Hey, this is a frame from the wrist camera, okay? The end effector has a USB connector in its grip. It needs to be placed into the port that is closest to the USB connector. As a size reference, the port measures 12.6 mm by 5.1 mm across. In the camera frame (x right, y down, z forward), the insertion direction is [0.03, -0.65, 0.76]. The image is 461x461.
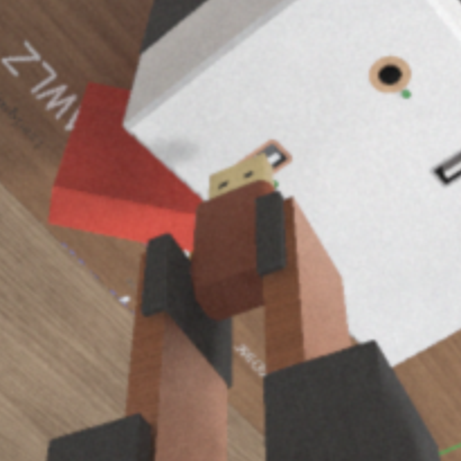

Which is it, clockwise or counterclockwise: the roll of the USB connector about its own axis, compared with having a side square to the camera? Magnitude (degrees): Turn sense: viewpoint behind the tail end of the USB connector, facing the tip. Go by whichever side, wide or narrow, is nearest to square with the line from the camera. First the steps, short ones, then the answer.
Across its tip, its midline runs from (214, 182) to (269, 160)
Square to the camera, that would run from (210, 171) to (272, 172)
So it's rolled about 28° counterclockwise
Answer: Counterclockwise, 28°
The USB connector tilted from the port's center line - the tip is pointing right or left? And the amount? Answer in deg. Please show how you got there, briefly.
Tip at (241, 171)
30 mm back along its center line: (238, 271)
If it were straight, that would be at (236, 271)
The difference has a component of 2.2 px right
At about 5.9 px/mm, that's 2.2 / 5.9 = 0.4 mm
Its tail end leans asin(0.4 / 30) = 1° that way, so its tip points left
Answer: Left, 1°
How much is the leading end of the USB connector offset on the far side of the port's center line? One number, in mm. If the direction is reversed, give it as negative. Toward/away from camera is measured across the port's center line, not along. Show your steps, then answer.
Tip at (241, 171), port at (257, 167)
Gap along the axis ≈ 7.1 mm
Pushed straight in, it lands at (242, 152)
Its miss has a component of 14.2 px toward the camera
Scale that way ≈ 4.11 px/mm
Offset = 14.2 / 4.11 = 3.5 mm
Answer: -3.5
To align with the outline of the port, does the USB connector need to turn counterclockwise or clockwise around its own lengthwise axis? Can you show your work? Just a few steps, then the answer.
Across its tip, its midline runs from (214, 182) to (269, 160)
Matched to the port, that would run from (218, 188) to (264, 155)
So it's rolled about 15° clockwise
Answer: Counterclockwise
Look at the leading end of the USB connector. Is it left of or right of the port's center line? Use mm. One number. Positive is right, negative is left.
-3.1
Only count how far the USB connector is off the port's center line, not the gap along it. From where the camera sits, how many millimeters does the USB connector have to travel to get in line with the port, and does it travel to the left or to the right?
3.1 mm, to the right
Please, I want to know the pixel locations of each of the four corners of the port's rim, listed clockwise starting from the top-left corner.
(225, 175), (272, 142), (289, 158), (242, 191)
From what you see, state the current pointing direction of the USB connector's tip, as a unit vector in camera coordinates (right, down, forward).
[0.02, -0.65, 0.76]
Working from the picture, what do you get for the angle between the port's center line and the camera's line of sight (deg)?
34°
